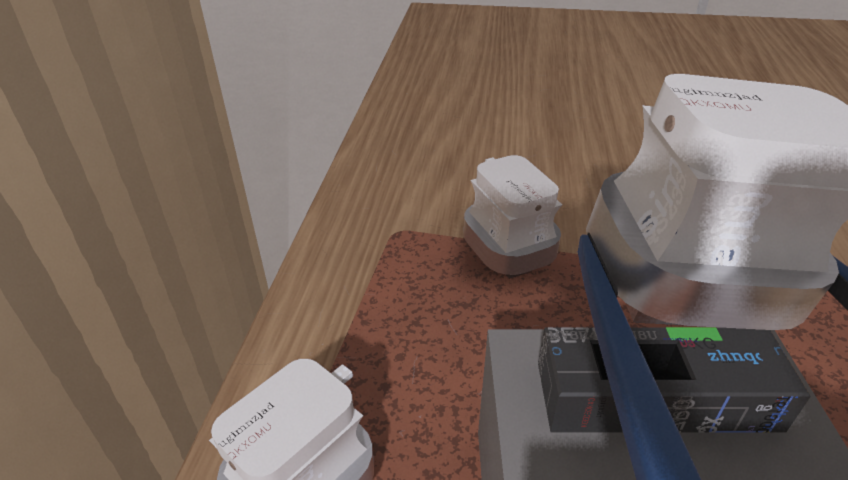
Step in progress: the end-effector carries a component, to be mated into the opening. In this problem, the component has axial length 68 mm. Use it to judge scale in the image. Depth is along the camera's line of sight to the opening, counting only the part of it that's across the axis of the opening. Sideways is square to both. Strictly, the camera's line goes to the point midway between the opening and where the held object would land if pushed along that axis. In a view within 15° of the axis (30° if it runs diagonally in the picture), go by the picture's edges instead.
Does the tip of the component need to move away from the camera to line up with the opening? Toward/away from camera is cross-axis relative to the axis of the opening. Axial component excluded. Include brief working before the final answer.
Tip at (666, 310), opening at (641, 359)
Gap along the axis ≈ 28.1 mm
Pushed straight in, it lands at (644, 369)
Its miss has a component of 8.0 px towards the camera
Scale that way ≈ 2.15 px/mm
Offset = 8.0 / 2.15 = 3.7 mm
=> Yes
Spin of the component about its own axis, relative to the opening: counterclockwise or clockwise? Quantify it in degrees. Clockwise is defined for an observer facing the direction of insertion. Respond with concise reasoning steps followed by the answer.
Across its tip, its midline runs from (627, 308) to (704, 312)
Matched to the opening, that would run from (627, 307) to (705, 314)
So it's rolled about 3° counterclockwise
=> Counterclockwise, 3°
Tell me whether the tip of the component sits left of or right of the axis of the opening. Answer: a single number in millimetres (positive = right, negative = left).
2.1
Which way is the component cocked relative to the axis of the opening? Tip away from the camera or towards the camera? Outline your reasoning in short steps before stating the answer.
If it were straight, the component would be seen about 48° from end-on
It's seen about 53° from end-on
Its back end leans 53 - 48 = 5° away from the camera, so its tip points towards the camera
=> Towards
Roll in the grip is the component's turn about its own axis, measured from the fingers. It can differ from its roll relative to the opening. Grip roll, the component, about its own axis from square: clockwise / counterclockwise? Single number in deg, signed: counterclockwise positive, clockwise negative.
3
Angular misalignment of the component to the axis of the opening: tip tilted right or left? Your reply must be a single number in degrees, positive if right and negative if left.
-6
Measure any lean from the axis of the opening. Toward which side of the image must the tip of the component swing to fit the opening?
Right
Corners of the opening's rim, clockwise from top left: (592, 341), (677, 341), (692, 377), (603, 377)
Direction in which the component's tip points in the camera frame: [-0.12, 0.77, 0.62]
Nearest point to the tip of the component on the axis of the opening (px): (662, 300)
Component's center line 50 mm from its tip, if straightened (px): (717, 172)
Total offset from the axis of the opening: 4.3 mm
